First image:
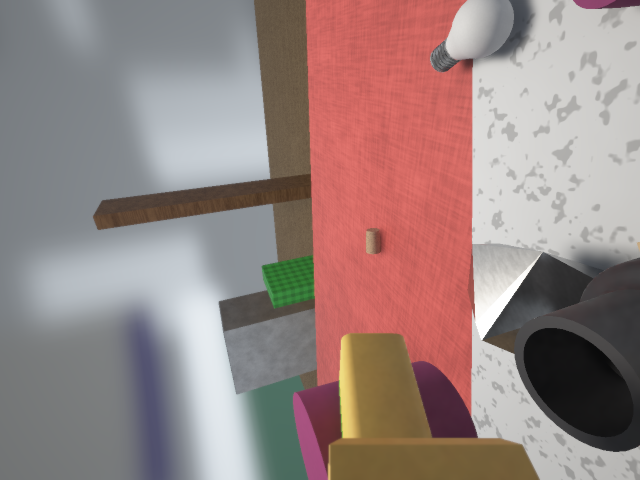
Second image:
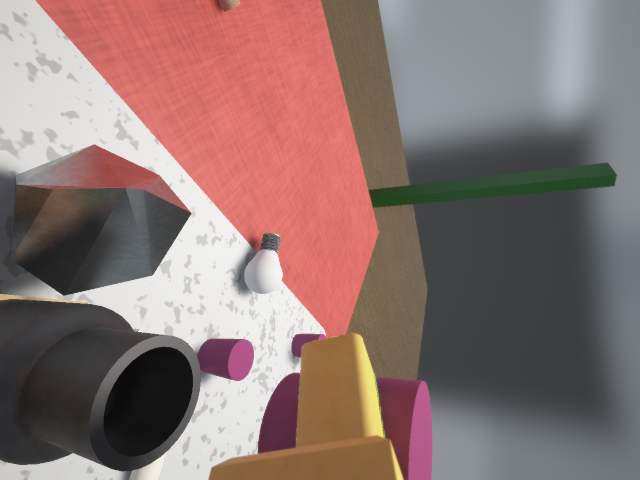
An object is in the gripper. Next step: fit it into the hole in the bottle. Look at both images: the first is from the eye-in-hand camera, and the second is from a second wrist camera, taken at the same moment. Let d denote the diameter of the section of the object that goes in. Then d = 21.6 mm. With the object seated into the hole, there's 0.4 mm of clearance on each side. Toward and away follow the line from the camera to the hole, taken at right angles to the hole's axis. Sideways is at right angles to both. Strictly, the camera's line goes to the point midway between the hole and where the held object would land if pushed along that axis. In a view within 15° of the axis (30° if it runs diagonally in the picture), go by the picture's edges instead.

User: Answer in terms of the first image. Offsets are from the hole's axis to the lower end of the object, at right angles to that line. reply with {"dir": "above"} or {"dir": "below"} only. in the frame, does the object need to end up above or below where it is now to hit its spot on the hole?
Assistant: {"dir": "below"}
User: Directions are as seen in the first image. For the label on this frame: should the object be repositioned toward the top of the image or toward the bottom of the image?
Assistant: Bottom
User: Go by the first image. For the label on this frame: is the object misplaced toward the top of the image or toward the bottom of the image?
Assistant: Top
